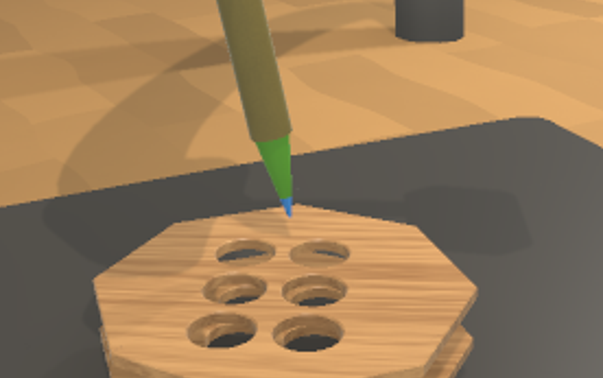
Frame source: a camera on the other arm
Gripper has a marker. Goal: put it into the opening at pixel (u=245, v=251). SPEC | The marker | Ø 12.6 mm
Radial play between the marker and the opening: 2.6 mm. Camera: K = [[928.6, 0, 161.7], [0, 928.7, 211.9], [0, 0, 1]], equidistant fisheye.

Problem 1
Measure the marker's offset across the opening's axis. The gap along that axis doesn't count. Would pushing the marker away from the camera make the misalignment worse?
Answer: Yes

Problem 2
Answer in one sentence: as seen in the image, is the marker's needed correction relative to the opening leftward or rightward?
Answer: Its needed correction is leftward.

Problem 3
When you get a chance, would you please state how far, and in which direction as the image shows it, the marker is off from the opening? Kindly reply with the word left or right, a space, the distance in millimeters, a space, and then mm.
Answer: right 13.9 mm

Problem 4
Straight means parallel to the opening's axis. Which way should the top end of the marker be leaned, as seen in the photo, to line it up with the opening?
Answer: Right

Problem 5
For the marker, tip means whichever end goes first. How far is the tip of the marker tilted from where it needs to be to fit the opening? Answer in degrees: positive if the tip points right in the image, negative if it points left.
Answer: +10°
